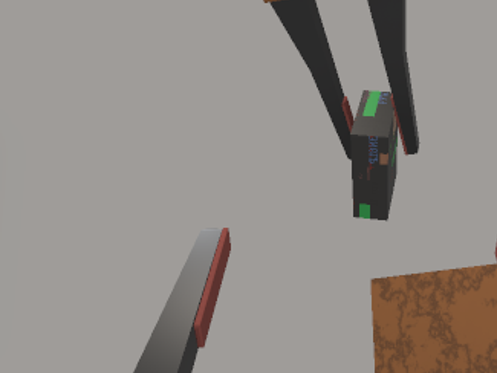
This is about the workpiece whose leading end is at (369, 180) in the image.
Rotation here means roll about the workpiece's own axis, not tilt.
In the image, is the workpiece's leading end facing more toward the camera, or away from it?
toward
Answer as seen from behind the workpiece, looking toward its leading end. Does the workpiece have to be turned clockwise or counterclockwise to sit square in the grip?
clockwise
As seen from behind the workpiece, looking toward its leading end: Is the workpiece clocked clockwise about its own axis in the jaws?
no
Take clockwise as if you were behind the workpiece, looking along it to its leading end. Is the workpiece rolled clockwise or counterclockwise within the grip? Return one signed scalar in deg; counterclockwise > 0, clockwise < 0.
13
